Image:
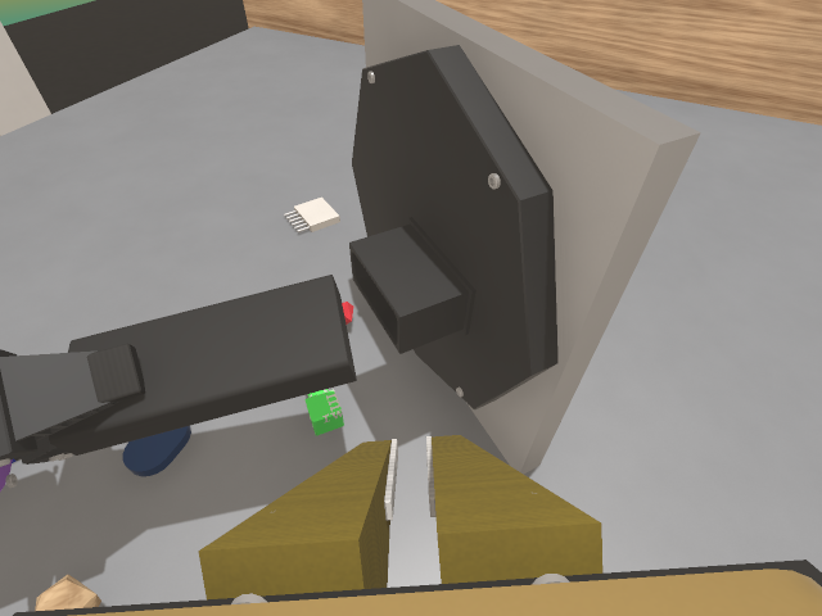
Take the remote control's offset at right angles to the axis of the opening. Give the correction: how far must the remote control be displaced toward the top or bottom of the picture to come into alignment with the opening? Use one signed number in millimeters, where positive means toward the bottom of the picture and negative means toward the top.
-7.1 mm

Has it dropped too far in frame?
Yes

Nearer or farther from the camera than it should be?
nearer

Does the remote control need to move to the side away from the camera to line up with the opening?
Yes

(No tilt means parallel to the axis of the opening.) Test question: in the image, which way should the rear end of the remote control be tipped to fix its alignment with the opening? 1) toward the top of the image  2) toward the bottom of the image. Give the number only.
2

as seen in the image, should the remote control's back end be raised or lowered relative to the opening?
it should be lowered.

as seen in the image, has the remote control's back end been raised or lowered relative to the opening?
it's been raised.

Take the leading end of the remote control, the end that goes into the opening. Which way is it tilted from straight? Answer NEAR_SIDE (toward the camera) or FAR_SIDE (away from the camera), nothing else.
NEAR_SIDE
